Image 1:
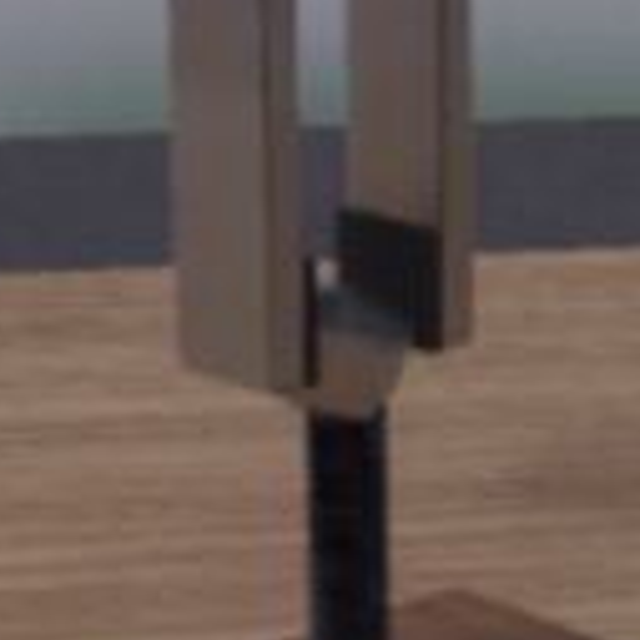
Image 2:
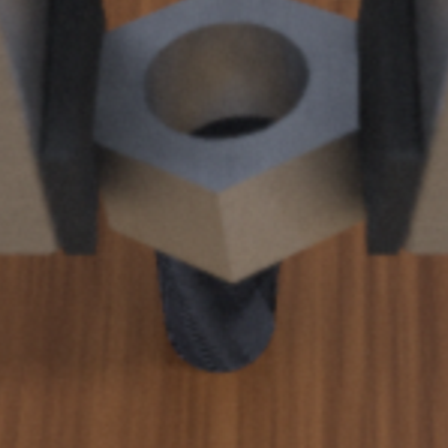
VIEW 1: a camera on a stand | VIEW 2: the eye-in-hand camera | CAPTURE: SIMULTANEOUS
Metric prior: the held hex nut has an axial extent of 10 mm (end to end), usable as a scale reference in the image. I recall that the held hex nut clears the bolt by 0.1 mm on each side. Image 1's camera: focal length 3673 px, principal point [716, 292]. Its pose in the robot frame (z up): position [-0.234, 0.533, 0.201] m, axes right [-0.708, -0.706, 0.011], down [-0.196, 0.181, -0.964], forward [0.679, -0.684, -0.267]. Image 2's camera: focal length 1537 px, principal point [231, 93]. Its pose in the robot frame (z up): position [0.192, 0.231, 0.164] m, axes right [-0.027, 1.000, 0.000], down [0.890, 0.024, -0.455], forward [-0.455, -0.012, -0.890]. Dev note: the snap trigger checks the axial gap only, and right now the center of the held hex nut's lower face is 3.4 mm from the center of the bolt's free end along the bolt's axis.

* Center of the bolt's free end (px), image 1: [345, 406]
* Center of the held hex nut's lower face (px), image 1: [317, 379]
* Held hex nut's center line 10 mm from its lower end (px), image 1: [337, 315]
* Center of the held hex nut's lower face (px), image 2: [239, 172]
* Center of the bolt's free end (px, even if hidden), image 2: [216, 148]
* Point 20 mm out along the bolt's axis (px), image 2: [213, 26]
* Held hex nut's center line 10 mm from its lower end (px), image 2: [225, 80]
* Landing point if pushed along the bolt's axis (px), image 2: [239, 189]
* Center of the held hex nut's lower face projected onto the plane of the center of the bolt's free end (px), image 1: [317, 403]
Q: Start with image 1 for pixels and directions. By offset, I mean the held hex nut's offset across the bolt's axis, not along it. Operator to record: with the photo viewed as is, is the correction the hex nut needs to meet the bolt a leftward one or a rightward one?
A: Rightward
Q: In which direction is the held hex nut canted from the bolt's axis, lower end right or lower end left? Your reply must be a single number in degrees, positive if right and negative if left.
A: -16
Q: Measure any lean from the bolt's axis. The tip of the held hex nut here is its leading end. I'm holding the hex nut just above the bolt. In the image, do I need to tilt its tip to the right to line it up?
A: Yes
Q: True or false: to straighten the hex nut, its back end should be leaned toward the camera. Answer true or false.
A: false
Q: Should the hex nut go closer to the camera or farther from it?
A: Closer
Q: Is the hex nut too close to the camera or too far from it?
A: Too far
